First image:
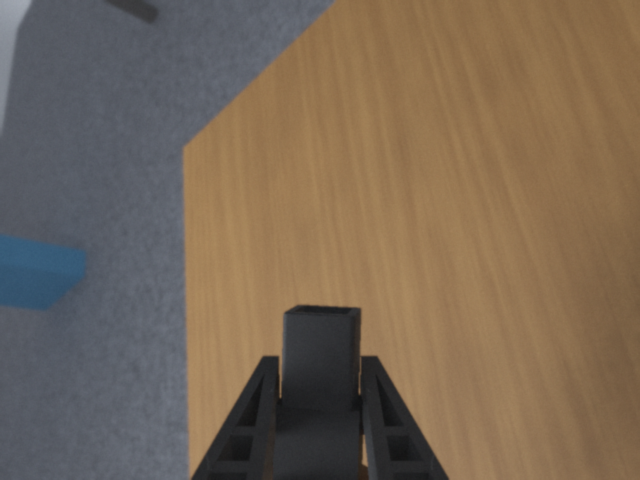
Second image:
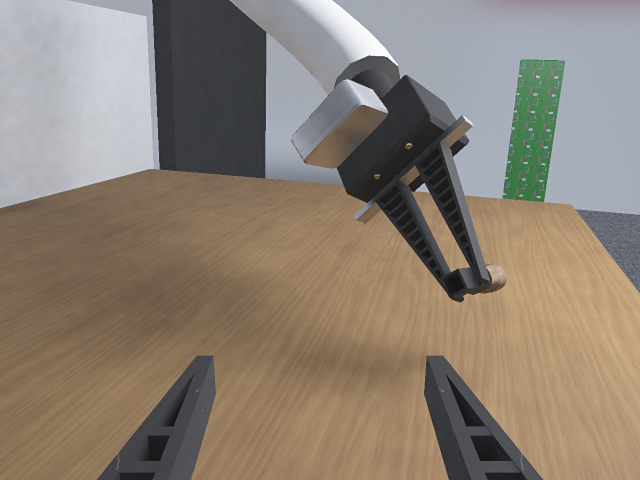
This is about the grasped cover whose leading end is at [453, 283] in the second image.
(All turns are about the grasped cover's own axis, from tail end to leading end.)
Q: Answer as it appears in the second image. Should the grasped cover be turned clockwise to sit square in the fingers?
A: no
